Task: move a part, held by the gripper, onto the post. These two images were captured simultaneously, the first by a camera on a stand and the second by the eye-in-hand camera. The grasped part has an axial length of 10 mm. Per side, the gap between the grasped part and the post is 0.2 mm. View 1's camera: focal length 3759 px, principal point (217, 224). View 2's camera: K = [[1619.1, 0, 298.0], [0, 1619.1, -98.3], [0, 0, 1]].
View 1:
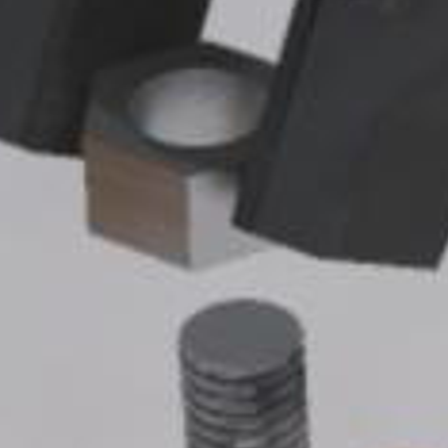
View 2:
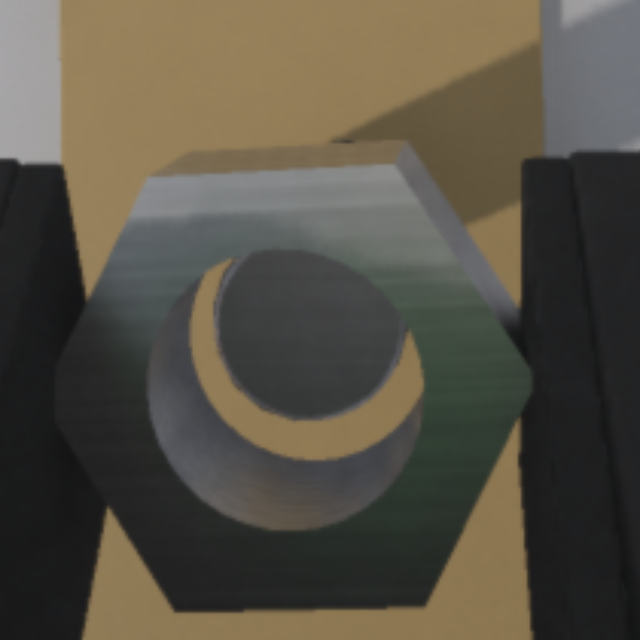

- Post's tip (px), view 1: (240, 332)
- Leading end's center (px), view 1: (201, 202)
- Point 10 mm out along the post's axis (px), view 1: (235, 241)
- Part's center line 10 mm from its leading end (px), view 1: (198, 108)
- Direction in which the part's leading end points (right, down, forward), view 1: [0.02, 0.82, 0.57]
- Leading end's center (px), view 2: (310, 336)
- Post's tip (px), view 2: (308, 325)
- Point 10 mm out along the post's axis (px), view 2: (294, 367)
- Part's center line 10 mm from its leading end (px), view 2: (284, 388)
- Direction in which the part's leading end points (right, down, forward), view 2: [0.12, 0.04, 0.99]
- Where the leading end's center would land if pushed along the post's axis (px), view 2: (329, 276)
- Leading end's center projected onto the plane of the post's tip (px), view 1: (210, 343)
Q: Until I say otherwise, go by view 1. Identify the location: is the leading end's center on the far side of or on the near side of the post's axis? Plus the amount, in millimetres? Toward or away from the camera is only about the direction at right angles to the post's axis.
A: 1.4 mm to the near side
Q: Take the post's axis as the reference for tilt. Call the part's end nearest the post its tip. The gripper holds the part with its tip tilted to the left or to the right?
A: The tip is tilted to the left.
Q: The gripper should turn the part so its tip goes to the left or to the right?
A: So the tip goes to the right.
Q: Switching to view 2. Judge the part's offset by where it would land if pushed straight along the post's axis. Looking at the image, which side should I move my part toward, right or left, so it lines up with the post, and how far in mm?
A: Left, 1.3 mm
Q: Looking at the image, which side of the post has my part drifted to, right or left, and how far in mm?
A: Right, 1.3 mm
